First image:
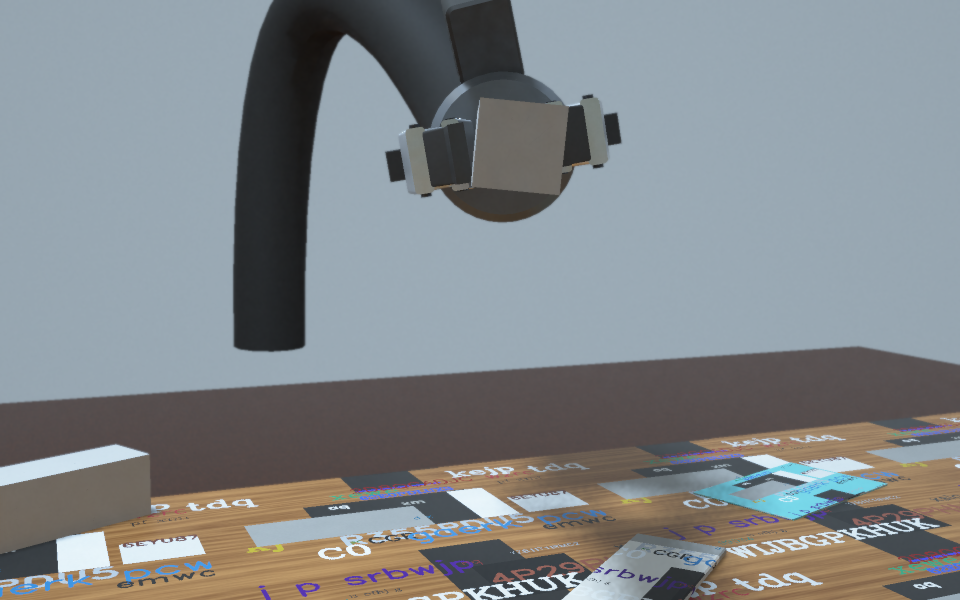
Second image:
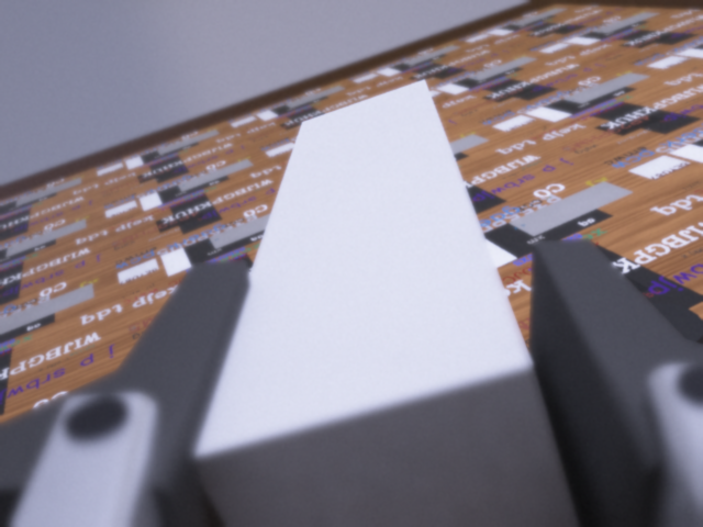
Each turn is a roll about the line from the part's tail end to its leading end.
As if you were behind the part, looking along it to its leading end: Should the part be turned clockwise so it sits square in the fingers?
yes

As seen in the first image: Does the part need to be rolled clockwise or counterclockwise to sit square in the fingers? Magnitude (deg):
counterclockwise, 15°

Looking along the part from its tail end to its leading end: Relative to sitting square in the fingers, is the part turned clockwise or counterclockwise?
counterclockwise

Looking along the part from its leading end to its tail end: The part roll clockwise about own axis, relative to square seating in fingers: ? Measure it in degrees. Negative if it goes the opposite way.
15
